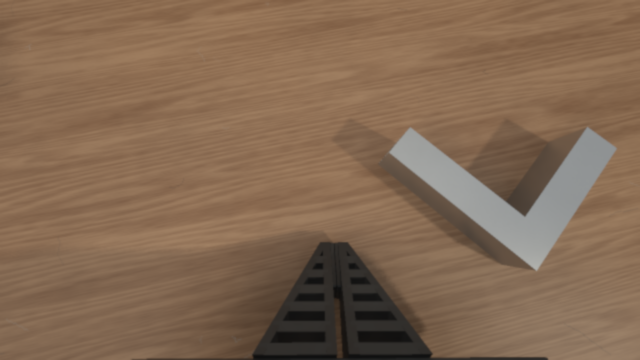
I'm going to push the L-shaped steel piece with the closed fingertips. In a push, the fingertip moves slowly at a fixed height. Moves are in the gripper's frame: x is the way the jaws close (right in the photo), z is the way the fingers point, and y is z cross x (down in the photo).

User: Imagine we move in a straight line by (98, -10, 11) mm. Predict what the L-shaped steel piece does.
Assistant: It slides, and turns counterclockwise by about 20° (seen from above).

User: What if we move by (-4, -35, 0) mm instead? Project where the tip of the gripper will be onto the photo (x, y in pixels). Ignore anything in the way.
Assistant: (329, 192)

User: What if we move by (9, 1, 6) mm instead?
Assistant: (350, 239)
